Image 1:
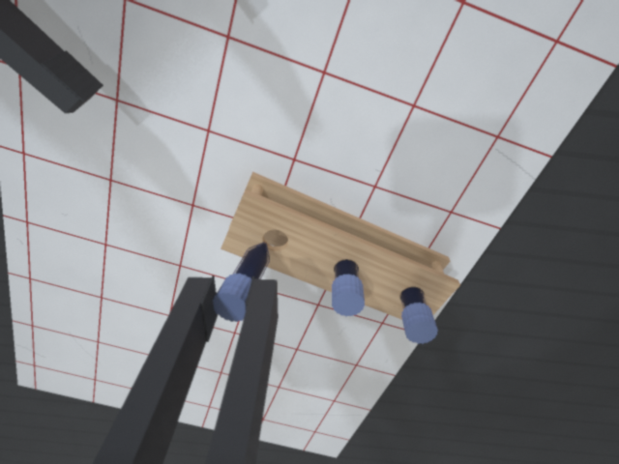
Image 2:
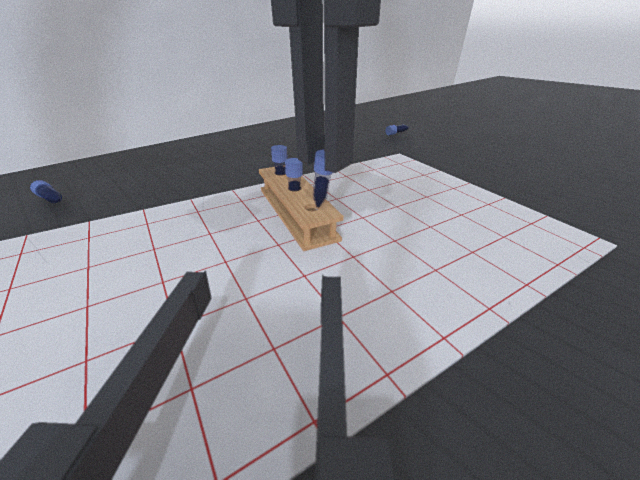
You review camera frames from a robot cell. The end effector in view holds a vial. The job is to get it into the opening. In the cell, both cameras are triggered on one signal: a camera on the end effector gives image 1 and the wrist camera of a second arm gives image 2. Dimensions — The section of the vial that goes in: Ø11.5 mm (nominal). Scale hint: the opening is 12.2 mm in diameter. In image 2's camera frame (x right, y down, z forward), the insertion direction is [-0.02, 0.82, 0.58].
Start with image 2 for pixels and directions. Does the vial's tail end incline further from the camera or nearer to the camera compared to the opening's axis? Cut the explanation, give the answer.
nearer
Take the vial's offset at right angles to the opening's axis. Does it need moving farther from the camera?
Yes.
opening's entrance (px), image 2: x=312, y=207
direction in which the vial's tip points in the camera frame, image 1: [0.20, -0.51, 0.83]
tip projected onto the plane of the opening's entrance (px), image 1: x=264, y=242
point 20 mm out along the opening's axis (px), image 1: x=270, y=266
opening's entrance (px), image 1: x=275, y=240
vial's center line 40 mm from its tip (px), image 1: x=233, y=300
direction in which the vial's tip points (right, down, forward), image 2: [-0.13, 0.74, 0.66]
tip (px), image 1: x=264, y=244
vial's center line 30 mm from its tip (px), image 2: x=323, y=172
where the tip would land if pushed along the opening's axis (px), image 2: x=318, y=208
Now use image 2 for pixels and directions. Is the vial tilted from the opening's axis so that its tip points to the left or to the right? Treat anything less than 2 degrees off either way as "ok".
left
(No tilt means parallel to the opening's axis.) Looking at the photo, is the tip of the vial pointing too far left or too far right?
It's pointing too far left.
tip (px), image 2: x=318, y=207
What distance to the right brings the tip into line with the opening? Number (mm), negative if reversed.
-4.6
